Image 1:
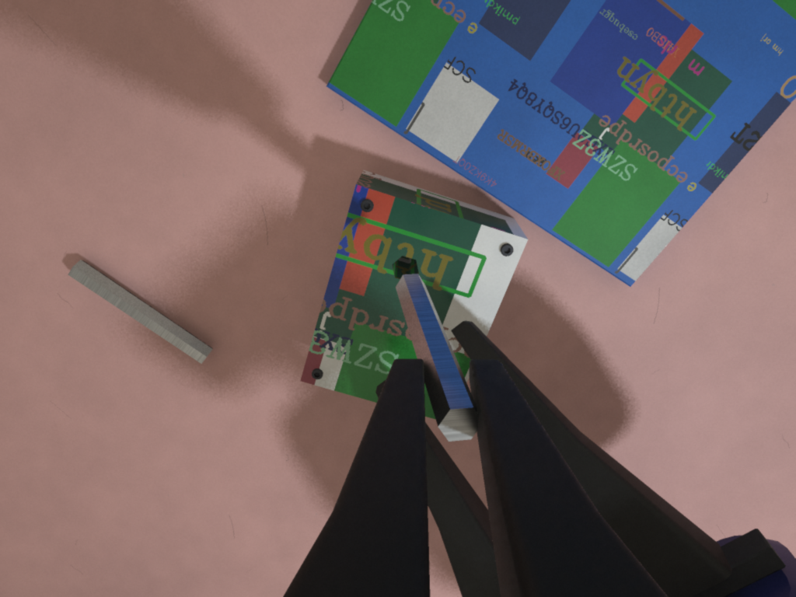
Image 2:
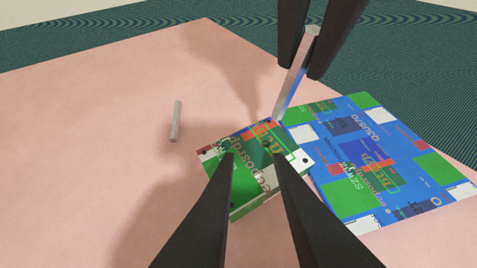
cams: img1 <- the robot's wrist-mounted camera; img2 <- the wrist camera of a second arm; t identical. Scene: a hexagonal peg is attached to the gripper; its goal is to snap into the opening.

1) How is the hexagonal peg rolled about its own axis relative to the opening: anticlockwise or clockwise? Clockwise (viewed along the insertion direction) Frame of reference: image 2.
Anticlockwise
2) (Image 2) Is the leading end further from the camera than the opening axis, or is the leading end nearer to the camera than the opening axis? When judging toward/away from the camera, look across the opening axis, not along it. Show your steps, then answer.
Image 2: leading end at (276, 116), opening at (265, 143)
Image 1: leading end at (410, 286), opening at (405, 268)
Let g be the gap along the axis, d the offset away from image 2's camera, and s the offset to the right in image 2
s ≈ 4.5 mm
In image 2 it looks 21.1 mm out along the axis: 0.57 g + 0.82 d - 0.02 s = 21.1
In image 1 it looks 4.9 mm out along the axis: 0.34 g - 0.81 d - 0.48 s = 4.9
Solving: g = 31.0 mm, d = 4.3 mm
Answer: Further
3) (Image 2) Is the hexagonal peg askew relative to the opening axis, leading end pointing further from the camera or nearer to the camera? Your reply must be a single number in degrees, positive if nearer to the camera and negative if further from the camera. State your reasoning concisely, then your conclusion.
Leading end at (276, 116)
50 mm back along its center line: (303, 56)
If it were straight, that would be at (291, 47)
The difference has a component of 6.2 px nearer to the camera
At about 0.99 px/mm, that's 6.2 / 0.99 = 6.3 mm
Its rear end leans asin(6.3 / 50) = 7° that way, so its leading end points further from the camera
Answer: -7
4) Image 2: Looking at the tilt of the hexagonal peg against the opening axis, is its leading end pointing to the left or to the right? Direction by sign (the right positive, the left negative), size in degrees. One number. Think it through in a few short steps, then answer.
Leading end at (276, 116)
50 mm back along its center line: (303, 56)
If it were straight, that would be at (291, 47)
The difference has a component of 12.6 px to the right
At about 2.12 px/mm, that's 12.6 / 2.12 = 5.9 mm
Its rear end leans asin(5.9 / 50) = 7° that way, so its leading end points to the left
Answer: -7
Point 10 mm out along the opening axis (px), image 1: (404, 279)
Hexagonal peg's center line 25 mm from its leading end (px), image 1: (425, 328)
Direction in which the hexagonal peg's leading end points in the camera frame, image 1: [-0.13, -0.44, 0.89]
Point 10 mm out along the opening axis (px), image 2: (266, 136)
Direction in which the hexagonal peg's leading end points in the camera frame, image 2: [-0.05, 0.48, 0.88]
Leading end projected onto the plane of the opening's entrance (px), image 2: (271, 140)
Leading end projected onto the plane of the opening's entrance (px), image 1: (411, 252)
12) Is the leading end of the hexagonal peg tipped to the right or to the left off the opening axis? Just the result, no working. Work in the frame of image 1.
Left
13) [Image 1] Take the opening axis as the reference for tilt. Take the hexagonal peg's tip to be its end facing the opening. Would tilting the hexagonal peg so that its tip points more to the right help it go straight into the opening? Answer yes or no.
yes
